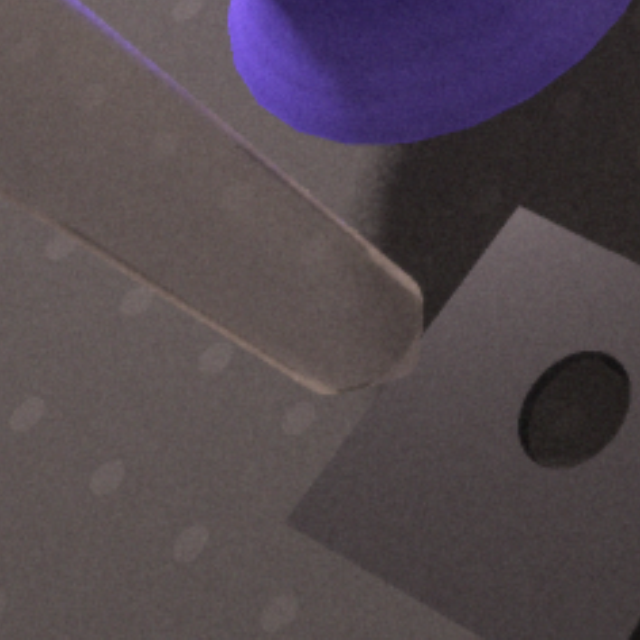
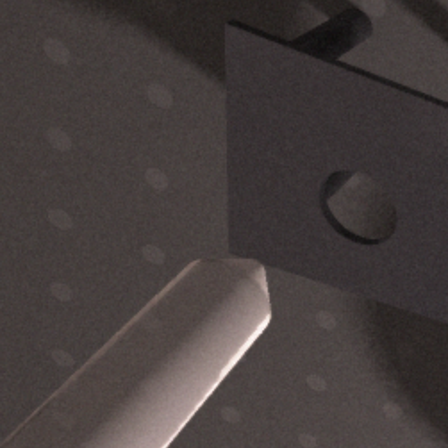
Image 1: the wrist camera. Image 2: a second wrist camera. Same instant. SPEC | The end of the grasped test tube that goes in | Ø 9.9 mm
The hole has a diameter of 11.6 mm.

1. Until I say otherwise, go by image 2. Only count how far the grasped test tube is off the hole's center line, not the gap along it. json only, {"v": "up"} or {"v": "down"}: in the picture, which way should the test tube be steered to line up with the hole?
{"v": "down"}
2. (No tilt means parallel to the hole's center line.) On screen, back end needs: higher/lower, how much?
Higher, 2.4°
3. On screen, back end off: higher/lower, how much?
Lower, 2.4°
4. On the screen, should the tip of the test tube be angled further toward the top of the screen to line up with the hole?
No
